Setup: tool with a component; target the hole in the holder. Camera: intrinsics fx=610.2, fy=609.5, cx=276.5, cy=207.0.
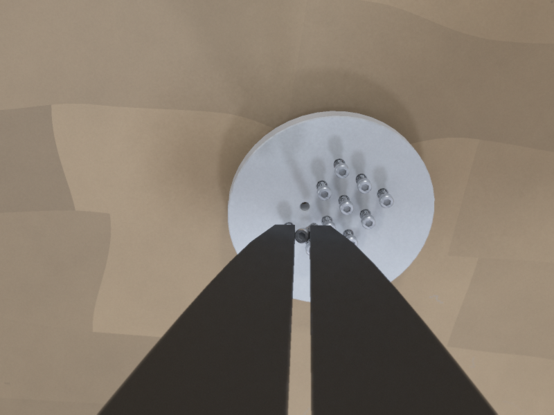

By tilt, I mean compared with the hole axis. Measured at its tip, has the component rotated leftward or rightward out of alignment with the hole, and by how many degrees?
Rightward, 14°
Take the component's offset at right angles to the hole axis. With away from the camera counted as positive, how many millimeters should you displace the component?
-4.7 mm
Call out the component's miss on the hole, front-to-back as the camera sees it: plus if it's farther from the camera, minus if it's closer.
+4.7 mm
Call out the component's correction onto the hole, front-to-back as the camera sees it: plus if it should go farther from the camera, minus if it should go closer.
-4.7 mm
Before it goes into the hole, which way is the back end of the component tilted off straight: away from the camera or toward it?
The back end is tilted 22° toward the camera.
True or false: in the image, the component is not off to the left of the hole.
True
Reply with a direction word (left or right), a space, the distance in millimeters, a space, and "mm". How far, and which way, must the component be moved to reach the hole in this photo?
left 1.5 mm
